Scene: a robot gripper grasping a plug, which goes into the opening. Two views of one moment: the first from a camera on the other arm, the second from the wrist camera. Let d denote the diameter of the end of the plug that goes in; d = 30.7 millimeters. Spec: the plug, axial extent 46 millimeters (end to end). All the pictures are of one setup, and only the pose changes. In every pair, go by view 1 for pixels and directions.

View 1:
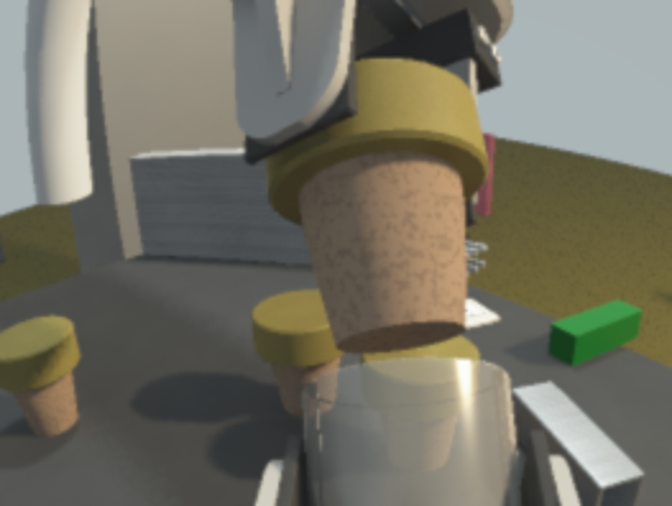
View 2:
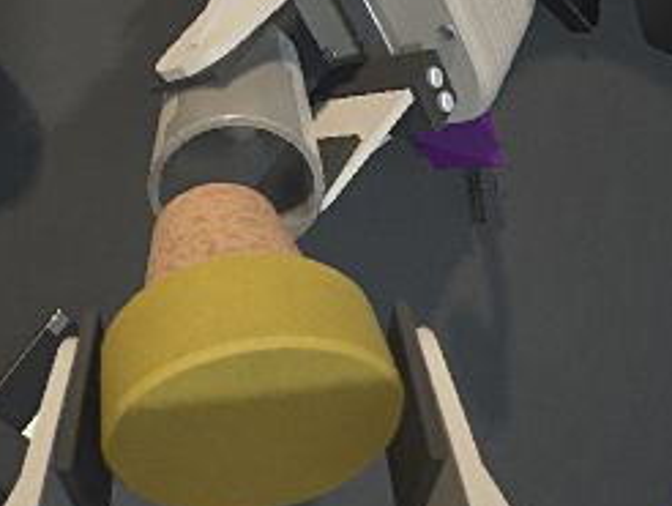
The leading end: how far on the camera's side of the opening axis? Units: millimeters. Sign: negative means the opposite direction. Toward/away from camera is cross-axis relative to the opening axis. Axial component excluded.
-5
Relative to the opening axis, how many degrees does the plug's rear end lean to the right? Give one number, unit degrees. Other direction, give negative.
-4
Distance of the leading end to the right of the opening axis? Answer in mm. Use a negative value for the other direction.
0
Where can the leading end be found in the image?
(401, 338)
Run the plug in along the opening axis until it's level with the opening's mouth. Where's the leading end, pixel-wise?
(405, 392)

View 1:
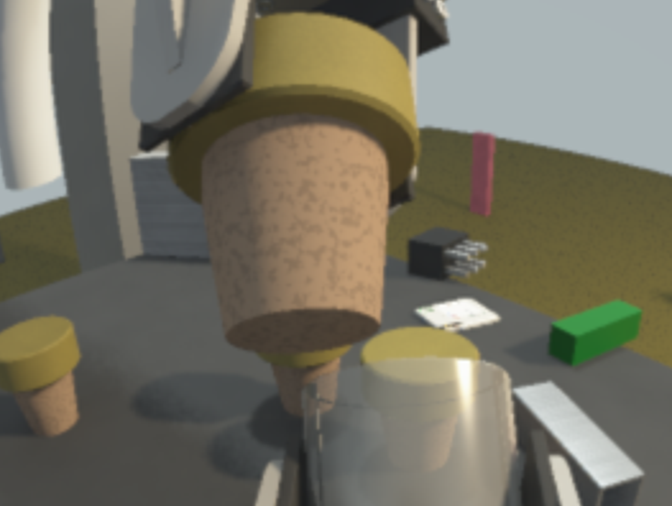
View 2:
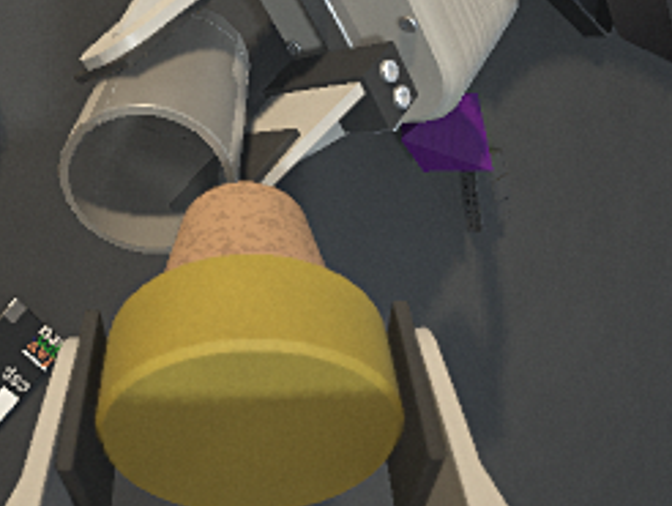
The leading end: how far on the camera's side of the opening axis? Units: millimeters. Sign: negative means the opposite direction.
12
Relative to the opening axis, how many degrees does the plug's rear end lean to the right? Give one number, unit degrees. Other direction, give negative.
-2
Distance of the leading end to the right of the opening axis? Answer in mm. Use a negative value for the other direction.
-16
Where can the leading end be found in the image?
(302, 333)
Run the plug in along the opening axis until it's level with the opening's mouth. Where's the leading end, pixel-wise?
(303, 373)

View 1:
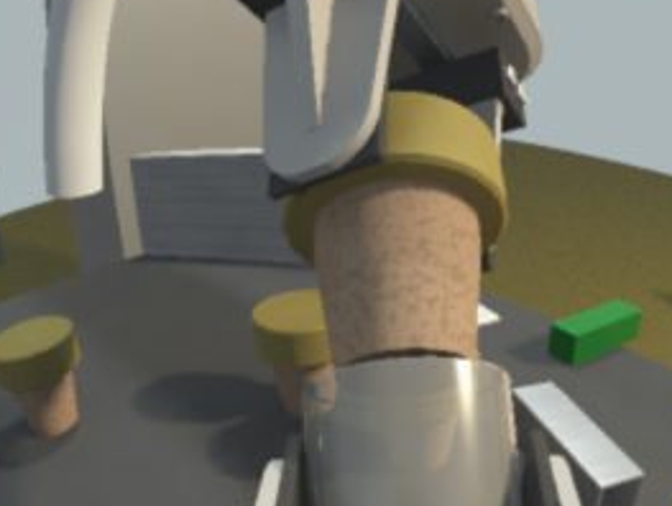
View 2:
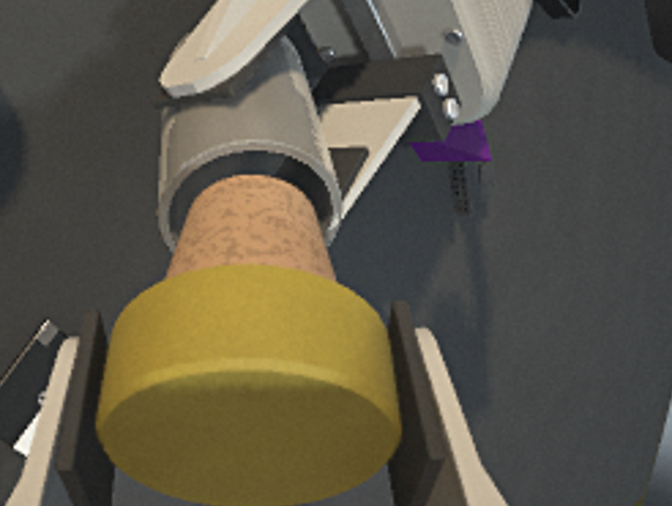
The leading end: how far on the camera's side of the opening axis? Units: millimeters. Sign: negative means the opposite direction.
0
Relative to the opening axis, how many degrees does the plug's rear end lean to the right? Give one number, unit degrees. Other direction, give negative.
0
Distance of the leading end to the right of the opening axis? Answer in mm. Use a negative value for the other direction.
0
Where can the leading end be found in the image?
(405, 375)
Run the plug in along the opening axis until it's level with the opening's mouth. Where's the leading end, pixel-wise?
(406, 386)

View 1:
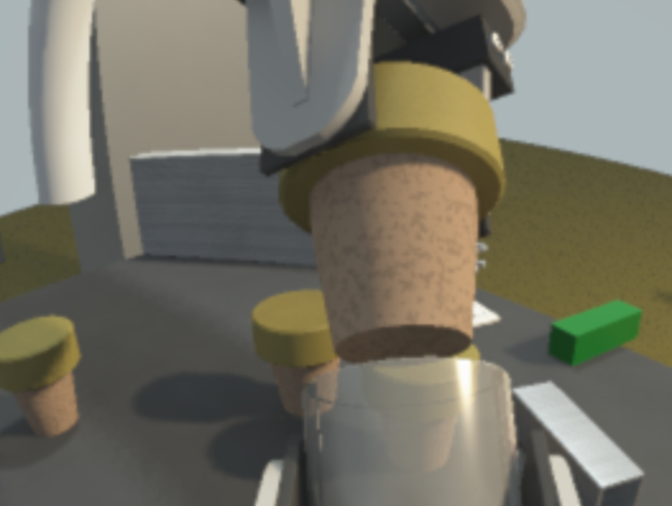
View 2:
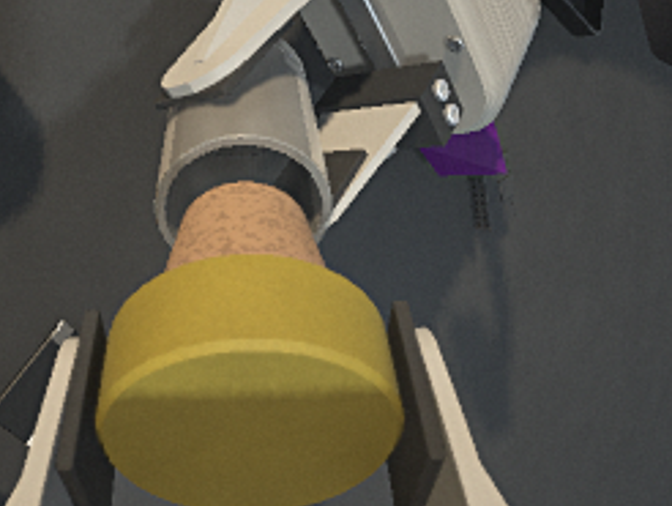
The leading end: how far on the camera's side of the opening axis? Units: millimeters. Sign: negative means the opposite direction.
0
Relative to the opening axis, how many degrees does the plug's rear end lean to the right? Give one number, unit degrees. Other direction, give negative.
0
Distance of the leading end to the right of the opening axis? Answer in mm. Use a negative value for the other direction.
0
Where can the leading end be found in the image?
(403, 347)
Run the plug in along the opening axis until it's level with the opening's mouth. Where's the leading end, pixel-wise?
(406, 386)

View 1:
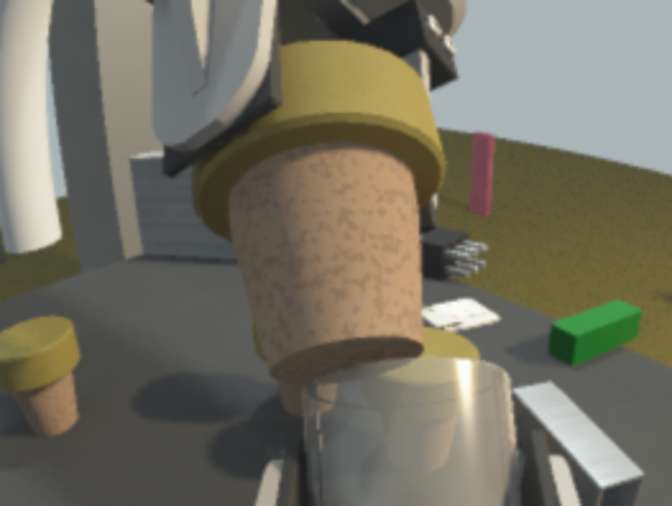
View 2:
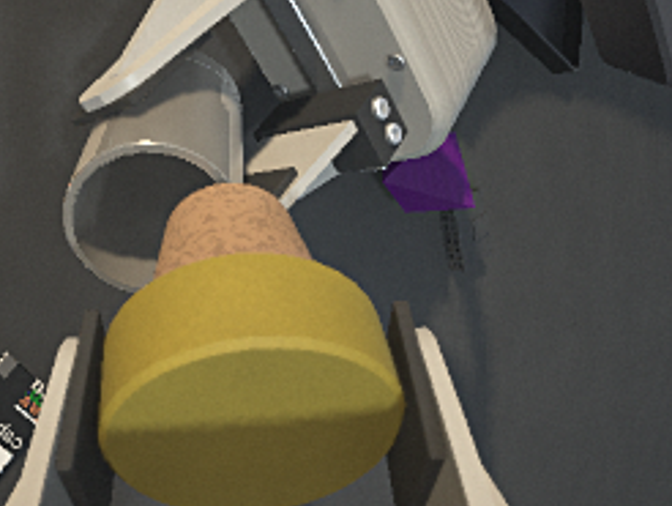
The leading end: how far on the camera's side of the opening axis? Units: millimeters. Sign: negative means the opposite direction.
11
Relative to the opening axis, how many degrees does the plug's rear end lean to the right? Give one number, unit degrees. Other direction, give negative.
-6
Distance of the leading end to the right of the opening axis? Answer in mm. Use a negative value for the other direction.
-9
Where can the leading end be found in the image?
(347, 362)
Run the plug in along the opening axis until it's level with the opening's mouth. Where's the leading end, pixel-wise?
(347, 372)

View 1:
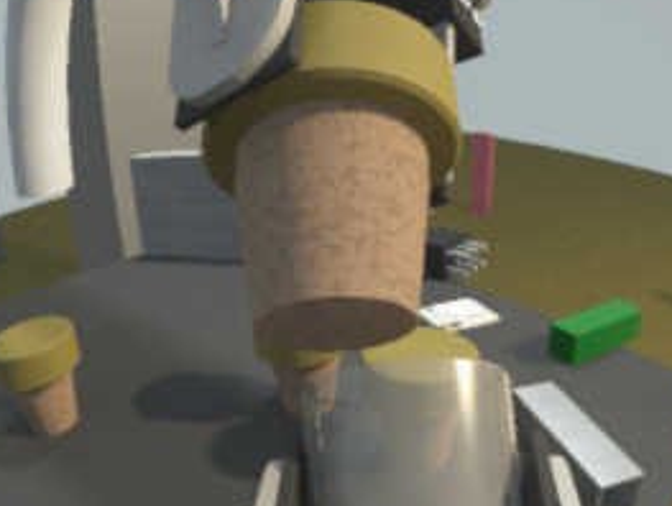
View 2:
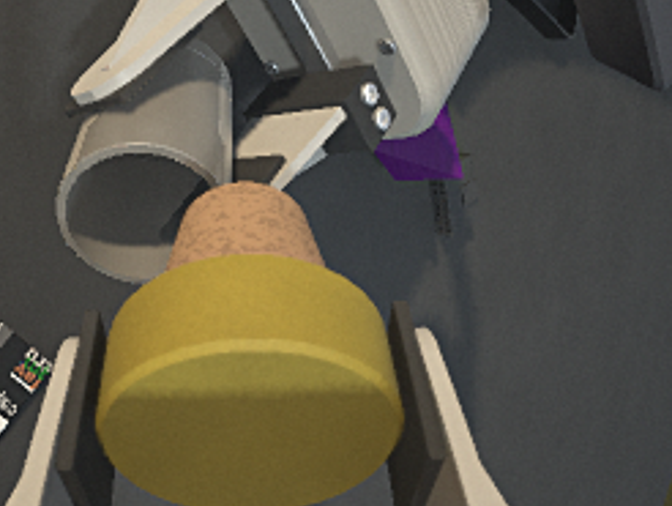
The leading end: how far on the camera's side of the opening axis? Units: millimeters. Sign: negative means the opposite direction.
17
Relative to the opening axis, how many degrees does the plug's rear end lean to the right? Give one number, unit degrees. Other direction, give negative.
0
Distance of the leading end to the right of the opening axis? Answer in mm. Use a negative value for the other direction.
-10
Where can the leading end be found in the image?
(336, 327)
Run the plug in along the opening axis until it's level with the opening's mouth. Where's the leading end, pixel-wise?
(338, 362)
